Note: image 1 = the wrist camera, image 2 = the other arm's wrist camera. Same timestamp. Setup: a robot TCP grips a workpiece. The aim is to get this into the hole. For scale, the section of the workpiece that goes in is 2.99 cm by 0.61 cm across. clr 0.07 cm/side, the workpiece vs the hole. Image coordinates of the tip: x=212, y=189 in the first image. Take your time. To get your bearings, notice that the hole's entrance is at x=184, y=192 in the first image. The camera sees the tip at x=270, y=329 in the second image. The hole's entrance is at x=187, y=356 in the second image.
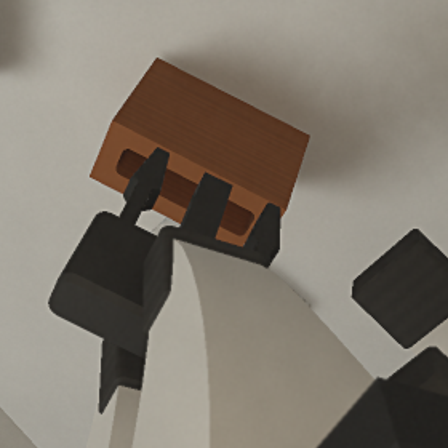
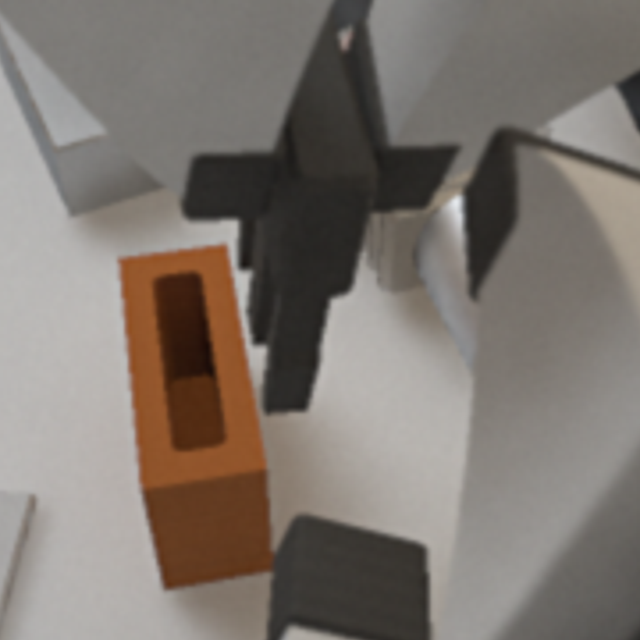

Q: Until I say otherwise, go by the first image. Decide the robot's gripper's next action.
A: Tilt the workpiece's rear end 7 deg farther from the camera, pivoting on its tip. Shift the workpiece 4.9 mm left and 11.3 mm farther from the camera. Then slide it straight in.
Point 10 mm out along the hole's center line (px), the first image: x=170, y=220
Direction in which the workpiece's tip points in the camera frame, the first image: [0.26, -0.51, 0.82]
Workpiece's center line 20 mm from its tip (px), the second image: x=285, y=232
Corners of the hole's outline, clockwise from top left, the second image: x=150, y=276, x=201, y=269, x=228, y=444, x=171, y=454
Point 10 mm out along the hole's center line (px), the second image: x=181, y=312
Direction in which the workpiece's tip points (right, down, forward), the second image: [-0.16, 0.64, 0.75]
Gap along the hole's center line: 9.2 mm
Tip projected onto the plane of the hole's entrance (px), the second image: x=272, y=369
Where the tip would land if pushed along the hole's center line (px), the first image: x=224, y=163
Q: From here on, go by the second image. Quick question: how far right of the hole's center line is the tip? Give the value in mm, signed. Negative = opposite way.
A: 11.7
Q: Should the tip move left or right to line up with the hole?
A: Left
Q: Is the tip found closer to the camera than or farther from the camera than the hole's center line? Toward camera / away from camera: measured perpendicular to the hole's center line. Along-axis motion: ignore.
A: Closer
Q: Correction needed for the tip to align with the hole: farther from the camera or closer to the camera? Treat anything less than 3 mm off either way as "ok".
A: Farther
